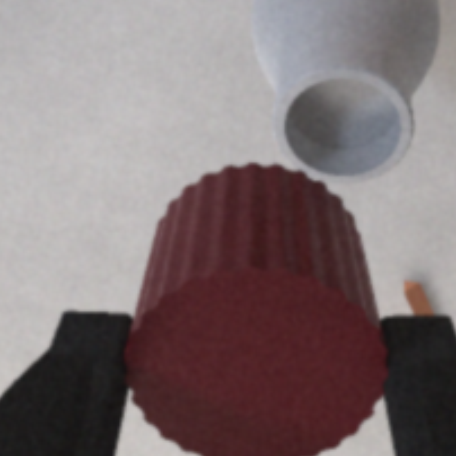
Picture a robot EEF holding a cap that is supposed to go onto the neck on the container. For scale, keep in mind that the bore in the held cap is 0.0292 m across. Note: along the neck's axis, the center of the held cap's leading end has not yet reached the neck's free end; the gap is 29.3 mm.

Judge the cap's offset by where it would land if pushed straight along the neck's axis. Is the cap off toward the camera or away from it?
away

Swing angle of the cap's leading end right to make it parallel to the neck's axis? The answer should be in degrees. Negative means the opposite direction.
5

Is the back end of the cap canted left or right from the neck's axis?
Right

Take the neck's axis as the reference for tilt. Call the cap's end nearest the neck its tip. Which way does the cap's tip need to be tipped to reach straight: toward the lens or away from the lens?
Toward the lens, by 13°.

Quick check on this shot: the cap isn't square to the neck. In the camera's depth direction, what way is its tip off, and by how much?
Away from the camera, 13°

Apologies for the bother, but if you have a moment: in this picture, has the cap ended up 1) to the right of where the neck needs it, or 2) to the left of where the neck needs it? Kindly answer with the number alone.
2

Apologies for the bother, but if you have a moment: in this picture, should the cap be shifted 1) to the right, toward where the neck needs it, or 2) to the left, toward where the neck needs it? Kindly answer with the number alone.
1

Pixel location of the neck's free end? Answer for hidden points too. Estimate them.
(342, 129)

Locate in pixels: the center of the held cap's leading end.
(257, 258)

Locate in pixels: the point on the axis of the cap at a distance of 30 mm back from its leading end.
(256, 376)

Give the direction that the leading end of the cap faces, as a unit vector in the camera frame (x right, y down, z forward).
[0.00, -0.44, 0.90]

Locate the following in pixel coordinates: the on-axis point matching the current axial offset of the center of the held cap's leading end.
(338, 231)

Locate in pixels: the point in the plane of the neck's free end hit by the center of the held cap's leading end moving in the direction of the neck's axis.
(273, 155)
